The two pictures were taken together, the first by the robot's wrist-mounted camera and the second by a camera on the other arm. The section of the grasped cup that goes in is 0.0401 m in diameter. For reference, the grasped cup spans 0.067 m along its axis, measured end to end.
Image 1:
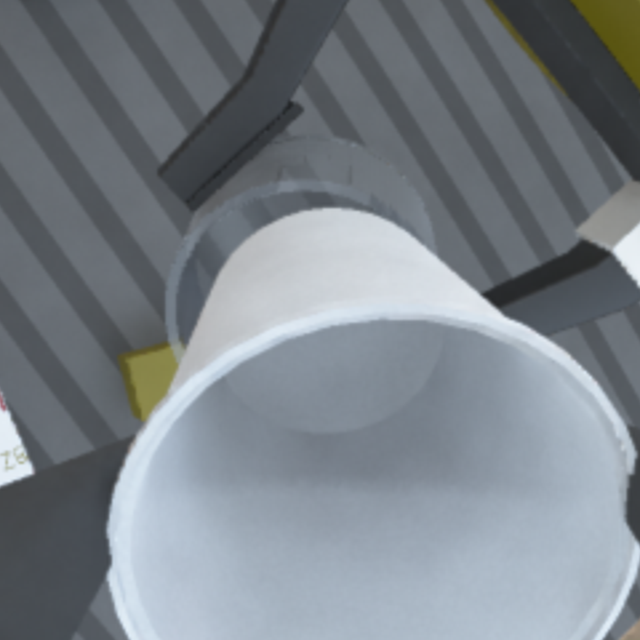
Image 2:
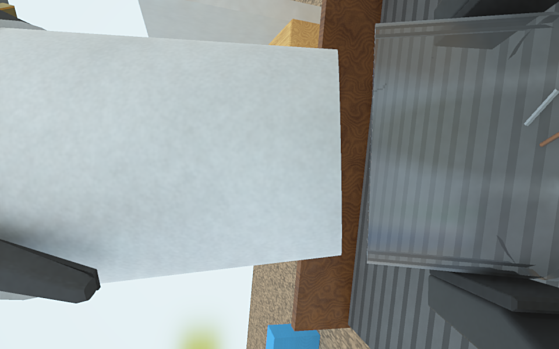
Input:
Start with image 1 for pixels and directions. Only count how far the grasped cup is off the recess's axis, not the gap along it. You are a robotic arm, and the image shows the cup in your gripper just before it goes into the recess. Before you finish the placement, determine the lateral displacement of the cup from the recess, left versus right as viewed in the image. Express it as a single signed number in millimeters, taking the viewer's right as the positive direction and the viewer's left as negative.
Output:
+4.1 mm

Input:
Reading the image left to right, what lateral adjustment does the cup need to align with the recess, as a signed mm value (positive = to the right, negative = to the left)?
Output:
-4.1 mm

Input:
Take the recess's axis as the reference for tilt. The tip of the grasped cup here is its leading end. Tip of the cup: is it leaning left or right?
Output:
Left.

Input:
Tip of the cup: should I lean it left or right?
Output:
Right.

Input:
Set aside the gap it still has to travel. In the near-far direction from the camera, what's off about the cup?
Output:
It's too near the camera.
